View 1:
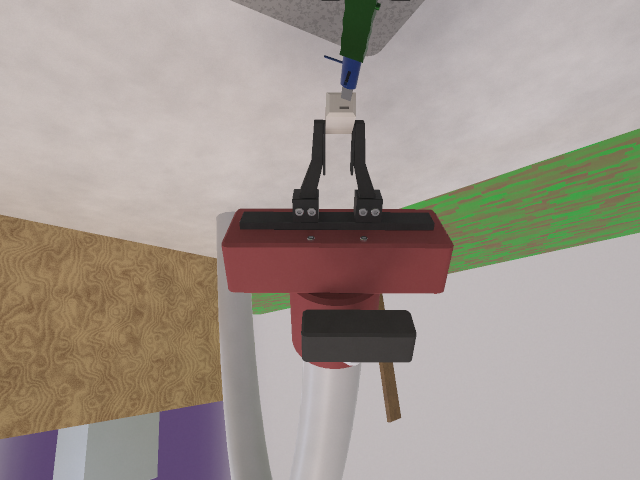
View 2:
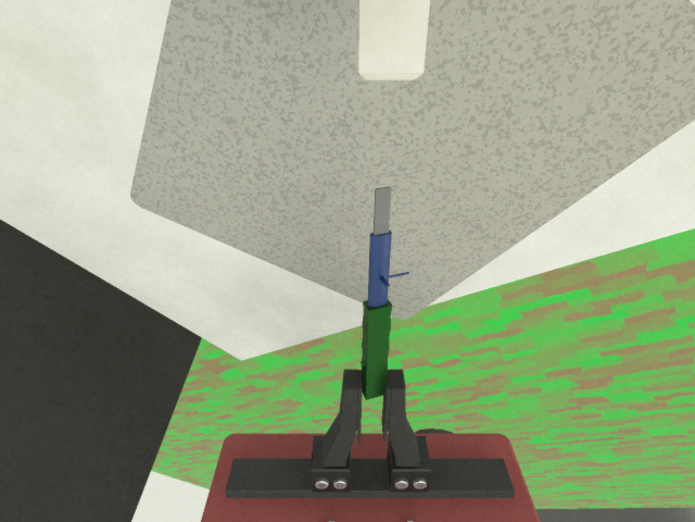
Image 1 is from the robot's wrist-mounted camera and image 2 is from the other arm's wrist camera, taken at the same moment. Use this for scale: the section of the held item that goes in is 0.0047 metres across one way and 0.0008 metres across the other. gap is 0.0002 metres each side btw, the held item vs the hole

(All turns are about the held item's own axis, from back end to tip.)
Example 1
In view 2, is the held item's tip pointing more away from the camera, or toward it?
Toward
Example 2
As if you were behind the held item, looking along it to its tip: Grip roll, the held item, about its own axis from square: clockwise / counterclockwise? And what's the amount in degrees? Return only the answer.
Clockwise, 19°
